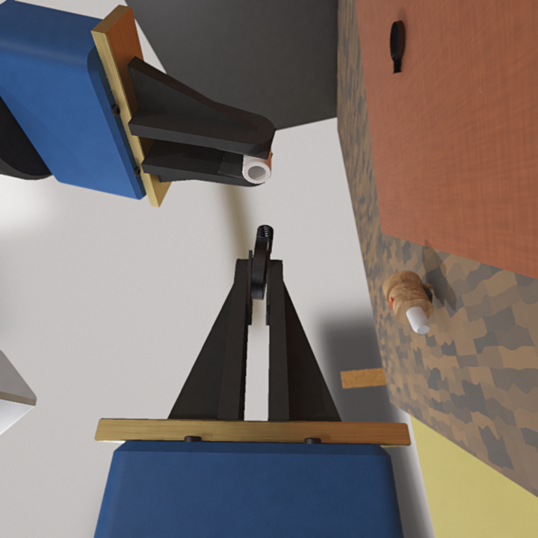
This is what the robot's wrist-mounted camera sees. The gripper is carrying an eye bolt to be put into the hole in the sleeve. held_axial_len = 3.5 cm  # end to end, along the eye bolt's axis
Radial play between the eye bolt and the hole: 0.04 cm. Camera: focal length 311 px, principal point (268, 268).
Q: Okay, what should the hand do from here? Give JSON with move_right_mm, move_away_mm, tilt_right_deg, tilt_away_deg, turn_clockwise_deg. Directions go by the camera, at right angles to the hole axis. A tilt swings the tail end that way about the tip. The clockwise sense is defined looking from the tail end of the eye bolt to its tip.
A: {"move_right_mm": -5.0, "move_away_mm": -10.7, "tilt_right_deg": 5, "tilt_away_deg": 3, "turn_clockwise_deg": 0}
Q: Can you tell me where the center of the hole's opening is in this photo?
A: (256, 173)
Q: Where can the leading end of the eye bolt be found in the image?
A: (265, 229)
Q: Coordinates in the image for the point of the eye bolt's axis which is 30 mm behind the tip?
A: (258, 285)
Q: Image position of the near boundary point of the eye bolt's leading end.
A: (266, 224)
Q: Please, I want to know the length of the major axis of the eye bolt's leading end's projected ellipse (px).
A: 17 px
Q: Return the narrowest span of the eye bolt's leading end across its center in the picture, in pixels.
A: 11 px
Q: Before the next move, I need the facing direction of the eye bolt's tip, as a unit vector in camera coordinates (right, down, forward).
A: [0.09, -0.82, 0.56]
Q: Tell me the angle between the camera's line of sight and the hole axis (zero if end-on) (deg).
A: 42.3 degrees
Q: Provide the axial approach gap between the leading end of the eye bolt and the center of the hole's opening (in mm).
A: 24.8 mm
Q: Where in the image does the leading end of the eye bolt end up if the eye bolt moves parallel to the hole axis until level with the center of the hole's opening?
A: (266, 190)
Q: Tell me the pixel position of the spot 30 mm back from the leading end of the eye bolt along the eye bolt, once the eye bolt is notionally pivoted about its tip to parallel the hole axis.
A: (264, 288)
